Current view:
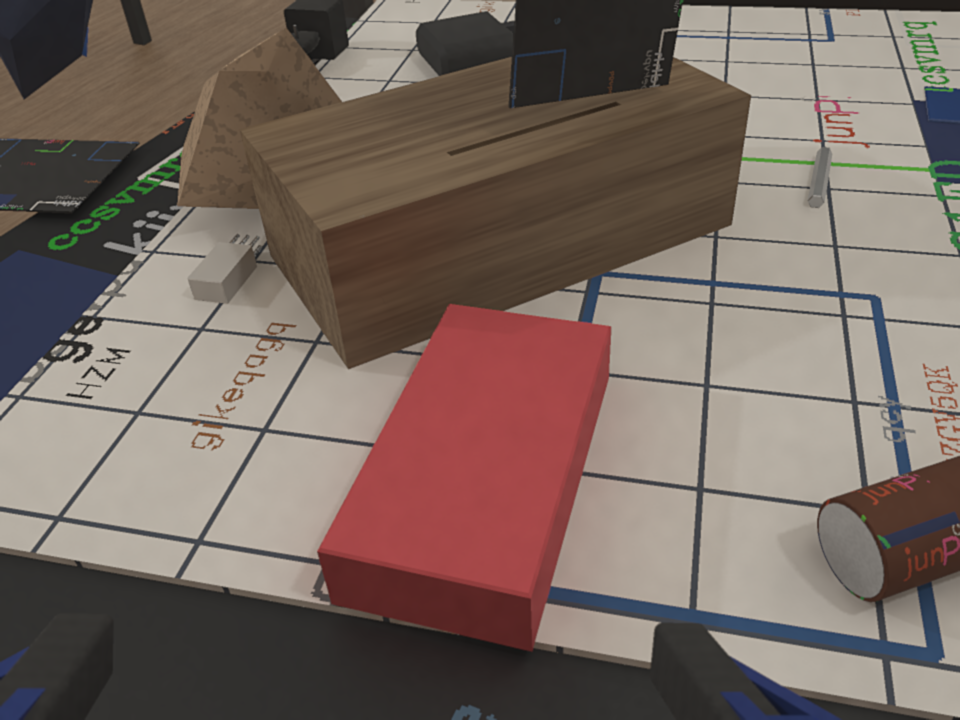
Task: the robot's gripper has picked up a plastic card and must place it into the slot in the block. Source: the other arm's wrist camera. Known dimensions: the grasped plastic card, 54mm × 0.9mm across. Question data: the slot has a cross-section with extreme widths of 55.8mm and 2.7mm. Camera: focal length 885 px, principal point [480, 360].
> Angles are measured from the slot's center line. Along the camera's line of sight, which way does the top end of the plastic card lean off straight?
Away from the camera

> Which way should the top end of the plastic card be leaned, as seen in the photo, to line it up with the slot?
Left

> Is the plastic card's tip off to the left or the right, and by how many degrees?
The left, 5.5°

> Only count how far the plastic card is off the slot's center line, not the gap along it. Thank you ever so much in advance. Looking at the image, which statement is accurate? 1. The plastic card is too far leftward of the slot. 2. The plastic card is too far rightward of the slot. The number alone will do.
2

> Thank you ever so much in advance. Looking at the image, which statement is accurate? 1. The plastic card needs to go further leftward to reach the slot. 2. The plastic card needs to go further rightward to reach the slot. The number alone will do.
1

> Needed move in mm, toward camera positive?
7.3 mm
